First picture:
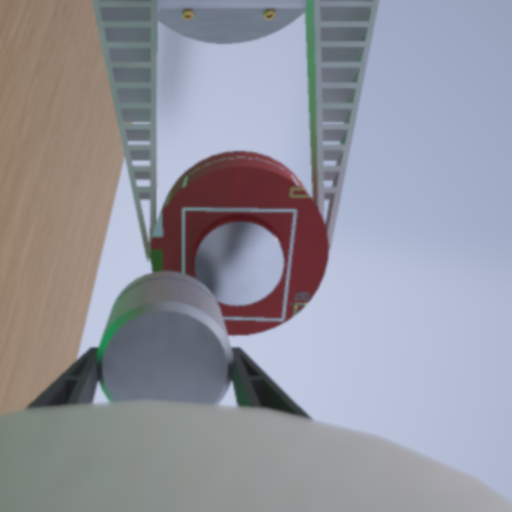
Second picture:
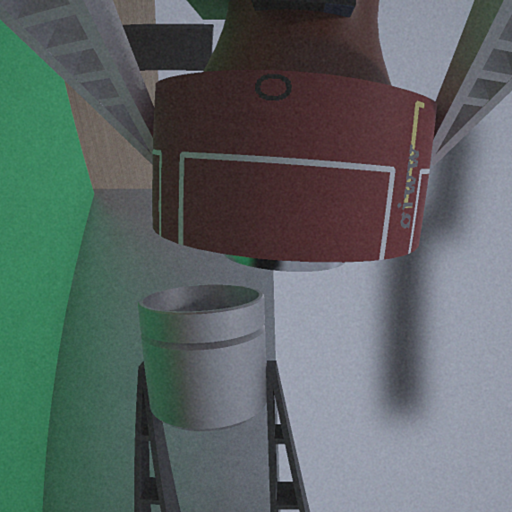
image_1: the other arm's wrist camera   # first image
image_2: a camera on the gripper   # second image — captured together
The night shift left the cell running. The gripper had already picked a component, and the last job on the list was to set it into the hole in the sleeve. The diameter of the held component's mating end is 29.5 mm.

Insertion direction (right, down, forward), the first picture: [0.00, 0.37, -0.93]
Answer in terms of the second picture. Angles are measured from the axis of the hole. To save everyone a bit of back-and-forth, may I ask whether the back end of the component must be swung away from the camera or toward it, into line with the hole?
Away
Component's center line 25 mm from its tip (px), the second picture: (292, 140)
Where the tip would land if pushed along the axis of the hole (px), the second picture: (285, 310)
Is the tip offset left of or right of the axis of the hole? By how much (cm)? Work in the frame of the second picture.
2.1 cm right
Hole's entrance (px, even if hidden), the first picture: (165, 325)
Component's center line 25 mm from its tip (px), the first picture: (236, 240)
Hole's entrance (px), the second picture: (200, 296)
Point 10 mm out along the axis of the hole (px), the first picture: (166, 315)
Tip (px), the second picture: (284, 252)
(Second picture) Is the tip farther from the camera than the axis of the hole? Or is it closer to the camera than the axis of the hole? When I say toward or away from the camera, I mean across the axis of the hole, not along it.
Closer
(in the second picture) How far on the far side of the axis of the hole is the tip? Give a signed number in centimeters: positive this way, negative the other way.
-1.8
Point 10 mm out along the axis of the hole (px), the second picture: (198, 259)
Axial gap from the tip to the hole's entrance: 1.3 cm
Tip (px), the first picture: (238, 265)
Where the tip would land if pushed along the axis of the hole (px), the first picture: (244, 275)
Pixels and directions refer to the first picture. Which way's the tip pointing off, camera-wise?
Away from the camera.
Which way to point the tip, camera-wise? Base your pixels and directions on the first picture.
Toward the camera.
